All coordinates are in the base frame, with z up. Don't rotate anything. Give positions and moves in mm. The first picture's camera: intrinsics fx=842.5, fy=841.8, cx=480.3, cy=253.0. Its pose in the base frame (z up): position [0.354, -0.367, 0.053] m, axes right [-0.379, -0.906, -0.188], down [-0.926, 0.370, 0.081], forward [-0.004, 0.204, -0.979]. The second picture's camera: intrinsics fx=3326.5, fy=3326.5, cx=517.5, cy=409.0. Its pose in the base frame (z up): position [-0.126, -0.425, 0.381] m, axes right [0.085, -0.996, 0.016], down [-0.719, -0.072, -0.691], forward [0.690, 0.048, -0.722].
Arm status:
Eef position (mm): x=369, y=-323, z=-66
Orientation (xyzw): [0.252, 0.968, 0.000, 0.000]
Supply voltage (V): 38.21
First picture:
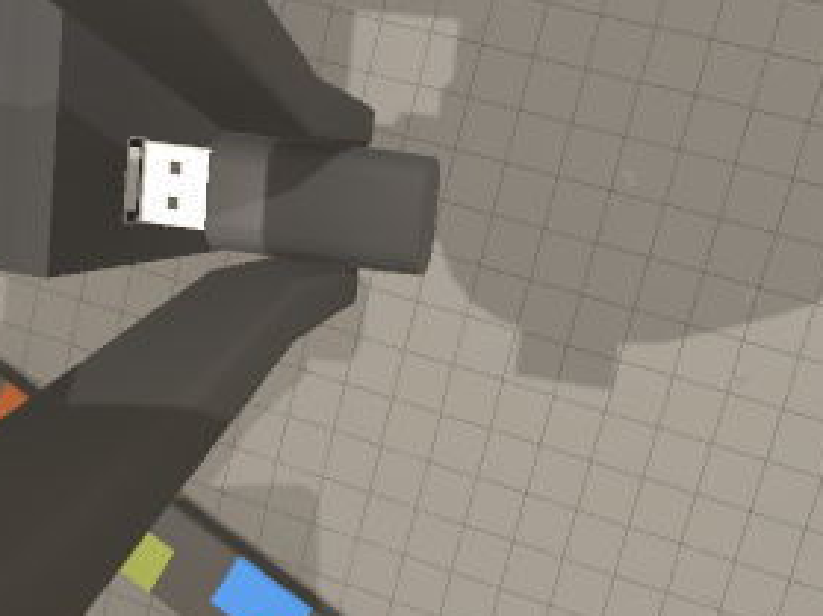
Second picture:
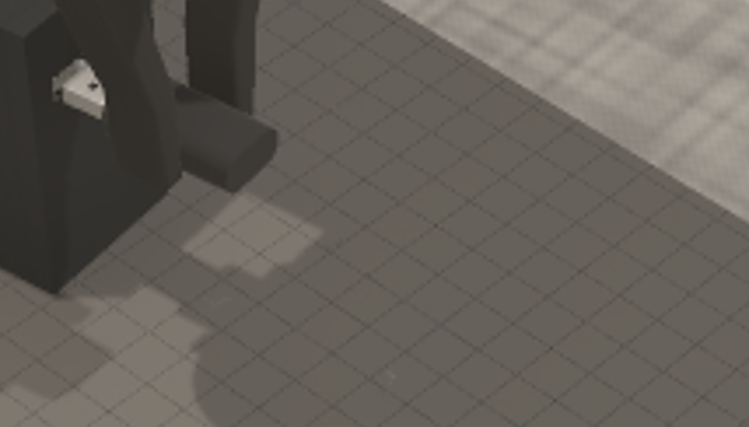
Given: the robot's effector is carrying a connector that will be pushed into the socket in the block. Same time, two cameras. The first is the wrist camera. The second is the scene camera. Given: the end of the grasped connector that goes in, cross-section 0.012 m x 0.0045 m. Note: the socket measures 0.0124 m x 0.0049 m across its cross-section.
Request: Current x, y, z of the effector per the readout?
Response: x=369, y=-323, z=-66
